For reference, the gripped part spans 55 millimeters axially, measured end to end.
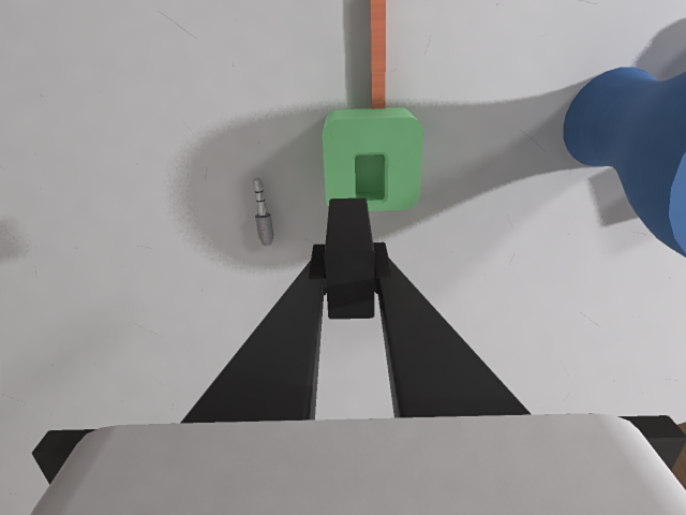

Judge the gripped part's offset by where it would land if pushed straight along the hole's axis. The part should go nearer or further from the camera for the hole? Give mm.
Further, 3.3 mm.
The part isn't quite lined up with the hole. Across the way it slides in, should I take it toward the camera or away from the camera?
away
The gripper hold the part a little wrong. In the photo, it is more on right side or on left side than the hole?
Left side
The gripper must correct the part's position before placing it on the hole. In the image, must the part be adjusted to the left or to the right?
To the right
